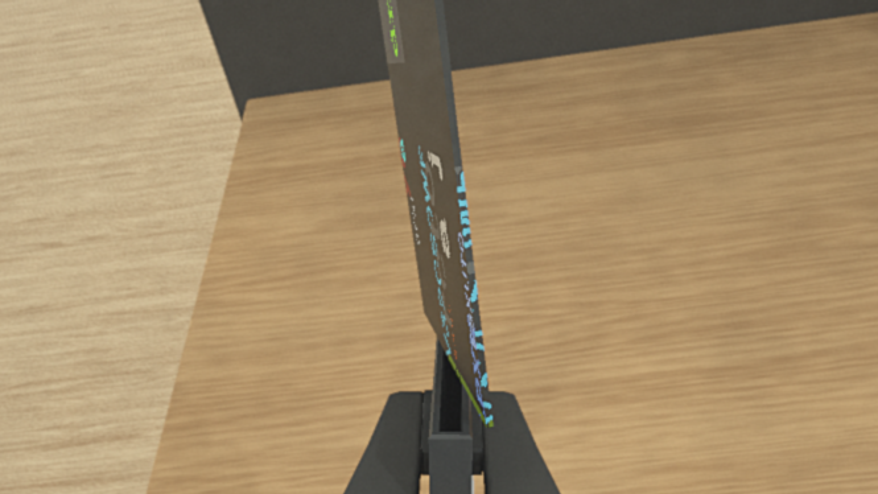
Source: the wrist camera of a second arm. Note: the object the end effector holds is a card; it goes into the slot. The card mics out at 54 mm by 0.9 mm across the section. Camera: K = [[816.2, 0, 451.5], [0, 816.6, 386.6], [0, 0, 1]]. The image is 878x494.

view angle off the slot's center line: 70°
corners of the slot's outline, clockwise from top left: (445, 306), (461, 306), (462, 431), (438, 431)
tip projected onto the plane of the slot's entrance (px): (452, 364)
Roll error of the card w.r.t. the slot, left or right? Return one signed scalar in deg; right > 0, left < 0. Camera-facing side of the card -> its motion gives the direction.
+11
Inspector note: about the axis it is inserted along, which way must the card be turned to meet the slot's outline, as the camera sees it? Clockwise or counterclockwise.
clockwise
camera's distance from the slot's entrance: 13.3 cm
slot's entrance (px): (452, 356)
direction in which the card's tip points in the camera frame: [0.13, 0.92, 0.38]
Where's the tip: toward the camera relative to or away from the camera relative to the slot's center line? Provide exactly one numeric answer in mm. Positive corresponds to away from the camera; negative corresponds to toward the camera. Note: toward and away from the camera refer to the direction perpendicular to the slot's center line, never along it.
-3.4
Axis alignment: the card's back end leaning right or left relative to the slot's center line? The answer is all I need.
left
